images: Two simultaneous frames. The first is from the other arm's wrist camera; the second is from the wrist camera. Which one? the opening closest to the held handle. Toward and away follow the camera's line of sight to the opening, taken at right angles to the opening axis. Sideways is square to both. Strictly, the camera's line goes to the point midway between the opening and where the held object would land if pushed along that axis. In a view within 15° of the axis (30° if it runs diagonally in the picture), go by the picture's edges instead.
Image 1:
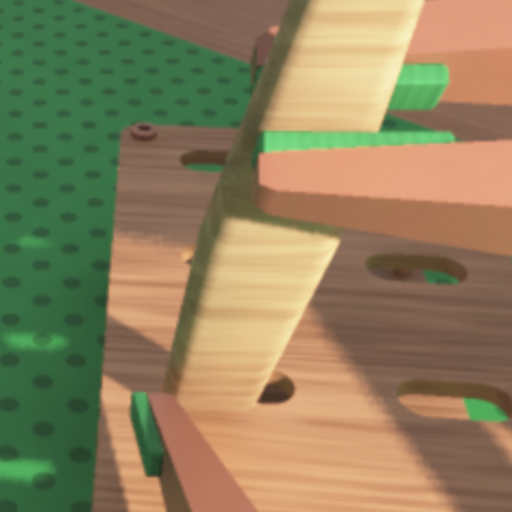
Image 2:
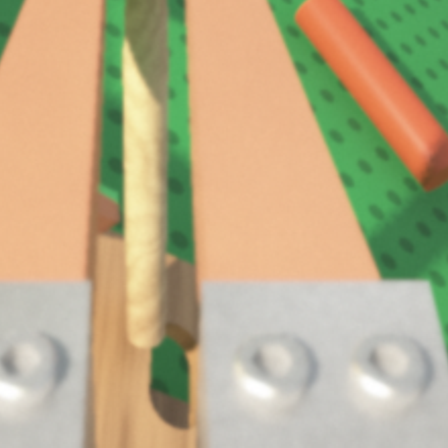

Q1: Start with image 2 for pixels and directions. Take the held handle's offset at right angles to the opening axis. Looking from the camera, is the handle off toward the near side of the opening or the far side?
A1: Far side

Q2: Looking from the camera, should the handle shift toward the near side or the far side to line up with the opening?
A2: Near side

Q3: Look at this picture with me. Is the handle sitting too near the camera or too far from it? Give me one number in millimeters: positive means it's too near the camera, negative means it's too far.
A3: -1 mm

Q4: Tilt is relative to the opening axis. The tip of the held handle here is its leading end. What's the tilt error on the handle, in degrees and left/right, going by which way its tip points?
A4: 25° right

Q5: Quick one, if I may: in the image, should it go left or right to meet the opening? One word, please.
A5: right

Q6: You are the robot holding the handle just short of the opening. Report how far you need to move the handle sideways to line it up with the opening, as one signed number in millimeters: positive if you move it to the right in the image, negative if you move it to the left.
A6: +9 mm

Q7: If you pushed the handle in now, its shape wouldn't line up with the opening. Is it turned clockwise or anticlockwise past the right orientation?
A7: It's turned anticlockwise past it.

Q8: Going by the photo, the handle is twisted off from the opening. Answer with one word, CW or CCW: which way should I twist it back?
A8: CW
